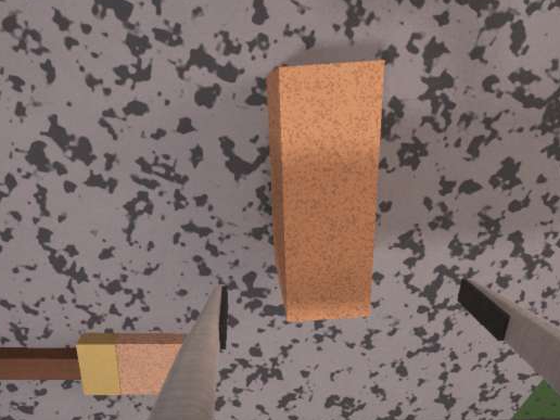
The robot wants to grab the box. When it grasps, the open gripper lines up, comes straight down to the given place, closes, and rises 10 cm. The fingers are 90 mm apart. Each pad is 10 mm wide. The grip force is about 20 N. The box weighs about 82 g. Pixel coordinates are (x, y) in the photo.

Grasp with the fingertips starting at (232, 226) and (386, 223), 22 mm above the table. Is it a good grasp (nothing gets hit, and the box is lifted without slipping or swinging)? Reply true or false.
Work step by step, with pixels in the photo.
Way in: clear.
The fingers overlap it by 51 mm from their tips.
Width at the pads: 40 mm
Once gripped, the pads press on it head-on.
Weight: about 82 g
Center of mass: (314, 186), 26 mm horizontally from the middle of where it's gripped
The pads can hold that.
Answer: true
